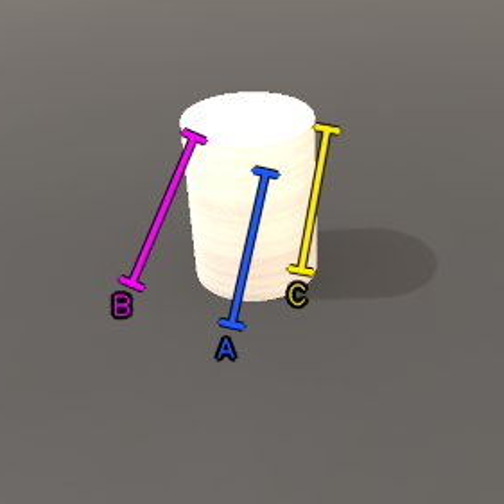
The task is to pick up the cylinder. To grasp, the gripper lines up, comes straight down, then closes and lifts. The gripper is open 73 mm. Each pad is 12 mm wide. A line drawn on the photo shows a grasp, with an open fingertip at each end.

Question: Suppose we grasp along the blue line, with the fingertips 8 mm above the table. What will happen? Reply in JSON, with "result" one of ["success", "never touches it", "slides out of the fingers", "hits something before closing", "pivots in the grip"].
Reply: {"result": "success"}
